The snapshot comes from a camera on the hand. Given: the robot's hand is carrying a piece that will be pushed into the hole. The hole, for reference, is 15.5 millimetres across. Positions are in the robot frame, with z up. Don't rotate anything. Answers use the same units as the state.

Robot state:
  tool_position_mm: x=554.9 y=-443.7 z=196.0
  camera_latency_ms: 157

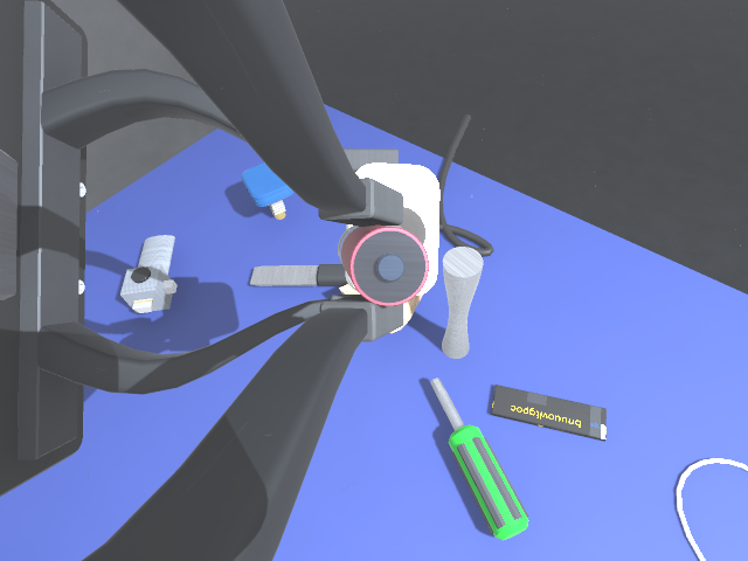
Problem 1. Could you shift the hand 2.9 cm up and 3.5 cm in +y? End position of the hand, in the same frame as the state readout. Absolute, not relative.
x=554.9 y=-408.7 z=225.0
